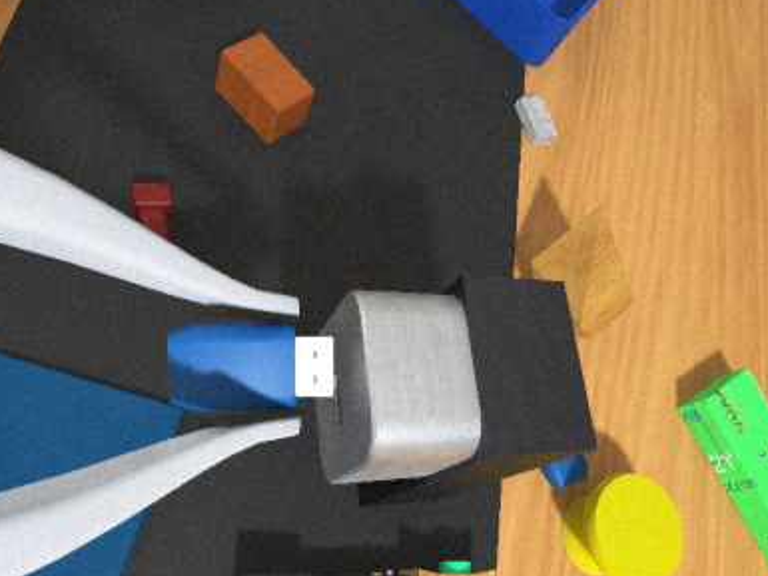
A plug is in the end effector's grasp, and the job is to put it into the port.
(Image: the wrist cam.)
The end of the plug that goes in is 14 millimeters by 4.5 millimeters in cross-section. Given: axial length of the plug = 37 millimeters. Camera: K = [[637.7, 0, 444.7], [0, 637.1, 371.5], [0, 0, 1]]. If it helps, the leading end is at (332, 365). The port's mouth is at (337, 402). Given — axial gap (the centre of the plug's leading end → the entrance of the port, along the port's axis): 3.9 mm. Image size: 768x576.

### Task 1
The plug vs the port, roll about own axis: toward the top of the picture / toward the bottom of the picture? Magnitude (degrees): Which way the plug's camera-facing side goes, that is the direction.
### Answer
27° down

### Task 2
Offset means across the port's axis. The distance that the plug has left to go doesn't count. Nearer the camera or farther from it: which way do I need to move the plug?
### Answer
Farther from it.

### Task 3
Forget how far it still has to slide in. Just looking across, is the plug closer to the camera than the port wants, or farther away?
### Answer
closer

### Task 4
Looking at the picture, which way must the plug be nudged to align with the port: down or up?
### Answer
Down

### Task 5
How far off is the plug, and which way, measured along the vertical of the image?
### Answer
9.3 mm toward the top

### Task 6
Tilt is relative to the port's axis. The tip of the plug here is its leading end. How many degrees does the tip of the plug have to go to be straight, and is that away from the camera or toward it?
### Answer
11°, away from the camera
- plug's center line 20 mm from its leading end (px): (247, 366)
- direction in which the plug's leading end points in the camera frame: [0.96, -0.02, 0.27]
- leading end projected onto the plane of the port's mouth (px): (347, 365)
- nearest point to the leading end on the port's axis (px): (323, 402)
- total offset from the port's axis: 12.8 mm
